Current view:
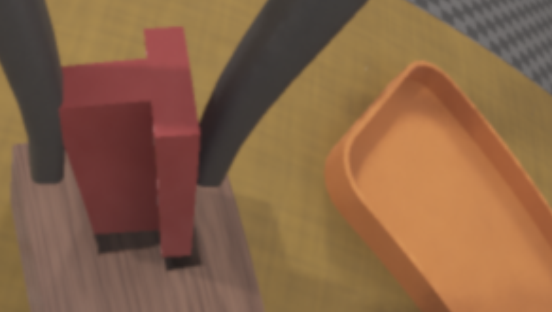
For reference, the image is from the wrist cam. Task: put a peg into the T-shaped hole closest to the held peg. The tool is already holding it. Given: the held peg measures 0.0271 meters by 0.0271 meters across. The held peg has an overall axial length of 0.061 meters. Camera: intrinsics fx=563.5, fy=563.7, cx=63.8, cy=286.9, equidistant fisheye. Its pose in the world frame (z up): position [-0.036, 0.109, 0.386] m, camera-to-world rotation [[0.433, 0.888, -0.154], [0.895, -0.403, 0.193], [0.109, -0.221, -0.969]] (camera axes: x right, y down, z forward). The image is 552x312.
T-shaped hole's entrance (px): (144, 223)

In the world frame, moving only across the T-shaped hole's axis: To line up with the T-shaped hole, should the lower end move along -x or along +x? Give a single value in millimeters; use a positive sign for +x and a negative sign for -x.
+2
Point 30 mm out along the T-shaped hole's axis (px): (172, 184)
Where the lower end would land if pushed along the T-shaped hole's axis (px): (135, 220)

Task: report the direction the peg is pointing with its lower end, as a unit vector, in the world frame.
[0.20, 0.22, -0.96]
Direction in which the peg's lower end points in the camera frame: [0.18, 0.30, 0.94]

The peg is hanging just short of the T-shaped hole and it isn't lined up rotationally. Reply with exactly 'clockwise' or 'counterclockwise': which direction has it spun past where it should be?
clockwise

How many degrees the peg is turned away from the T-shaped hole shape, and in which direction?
11° clockwise

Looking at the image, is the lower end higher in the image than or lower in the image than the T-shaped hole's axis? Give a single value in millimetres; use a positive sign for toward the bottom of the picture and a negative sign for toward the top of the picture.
-1

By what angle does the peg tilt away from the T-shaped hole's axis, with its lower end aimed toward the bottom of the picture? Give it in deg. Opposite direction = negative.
+5

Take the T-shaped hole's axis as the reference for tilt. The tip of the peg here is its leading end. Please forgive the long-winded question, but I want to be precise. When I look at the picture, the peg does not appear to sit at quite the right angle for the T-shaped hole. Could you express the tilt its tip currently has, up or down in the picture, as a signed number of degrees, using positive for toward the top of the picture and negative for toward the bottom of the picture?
-5°

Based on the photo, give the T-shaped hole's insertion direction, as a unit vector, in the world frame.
[0.00, 0.00, -1.00]

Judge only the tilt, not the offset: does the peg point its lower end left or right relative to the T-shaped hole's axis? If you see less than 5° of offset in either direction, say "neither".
Right

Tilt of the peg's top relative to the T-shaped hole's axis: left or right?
Left
